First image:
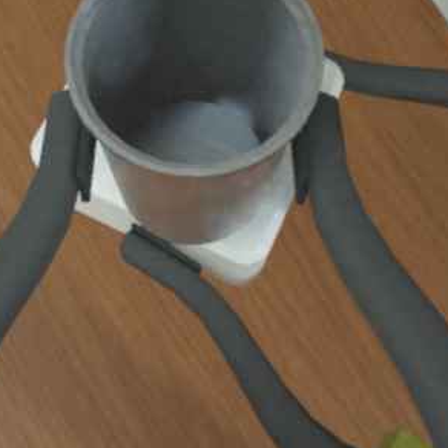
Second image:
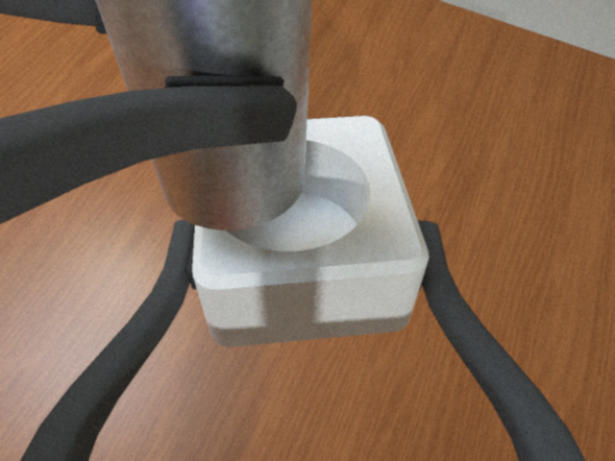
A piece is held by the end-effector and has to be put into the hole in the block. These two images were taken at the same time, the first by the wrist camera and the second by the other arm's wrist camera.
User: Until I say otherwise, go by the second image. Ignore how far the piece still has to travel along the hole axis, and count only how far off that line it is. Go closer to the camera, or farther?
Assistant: Farther.
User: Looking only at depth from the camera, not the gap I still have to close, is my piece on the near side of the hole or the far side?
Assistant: It's on the near side.
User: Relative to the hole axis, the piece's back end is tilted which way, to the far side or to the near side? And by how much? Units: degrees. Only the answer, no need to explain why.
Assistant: 0°
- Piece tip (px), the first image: (193, 169)
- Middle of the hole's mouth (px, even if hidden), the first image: (191, 124)
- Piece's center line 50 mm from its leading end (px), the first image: (194, 74)
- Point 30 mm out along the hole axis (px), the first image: (191, 71)
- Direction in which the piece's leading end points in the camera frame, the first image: [-0.01, 0.39, 0.92]
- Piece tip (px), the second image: (234, 178)
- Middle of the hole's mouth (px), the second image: (289, 188)
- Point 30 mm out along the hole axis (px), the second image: (286, 95)
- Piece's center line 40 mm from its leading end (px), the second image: (211, 18)
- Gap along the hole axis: 12.2 mm
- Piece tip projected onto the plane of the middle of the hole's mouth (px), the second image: (239, 211)
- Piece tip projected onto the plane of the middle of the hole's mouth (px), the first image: (193, 185)
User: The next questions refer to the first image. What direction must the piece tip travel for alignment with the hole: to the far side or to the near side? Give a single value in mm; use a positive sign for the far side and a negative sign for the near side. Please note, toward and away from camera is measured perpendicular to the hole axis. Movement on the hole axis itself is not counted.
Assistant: 16.0
